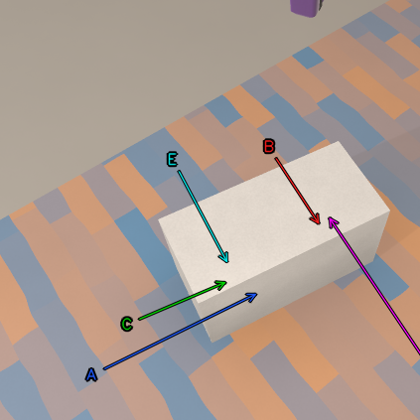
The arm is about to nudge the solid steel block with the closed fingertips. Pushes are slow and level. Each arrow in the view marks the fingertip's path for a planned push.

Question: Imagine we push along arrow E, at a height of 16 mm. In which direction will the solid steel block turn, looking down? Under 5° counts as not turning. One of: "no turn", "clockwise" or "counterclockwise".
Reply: counterclockwise
